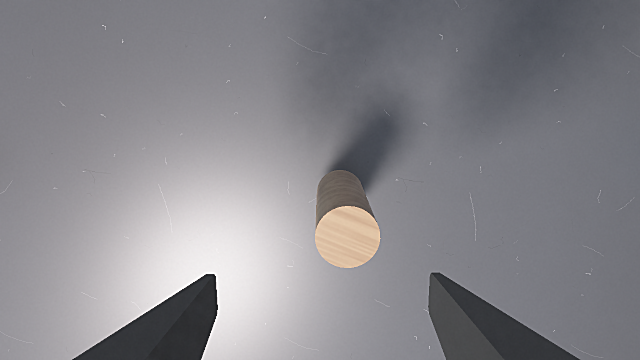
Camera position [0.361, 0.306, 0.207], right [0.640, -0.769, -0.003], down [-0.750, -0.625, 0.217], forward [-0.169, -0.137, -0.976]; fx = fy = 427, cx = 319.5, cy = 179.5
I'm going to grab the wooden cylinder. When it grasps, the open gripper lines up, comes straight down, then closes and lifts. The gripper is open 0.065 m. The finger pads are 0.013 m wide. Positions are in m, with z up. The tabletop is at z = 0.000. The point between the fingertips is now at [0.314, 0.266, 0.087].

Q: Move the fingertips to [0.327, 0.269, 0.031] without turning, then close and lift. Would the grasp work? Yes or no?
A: Yes

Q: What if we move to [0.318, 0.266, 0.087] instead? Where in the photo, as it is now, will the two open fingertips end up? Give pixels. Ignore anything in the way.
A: [224, 284] and [437, 282]

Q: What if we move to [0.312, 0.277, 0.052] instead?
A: [212, 235] and [382, 234]
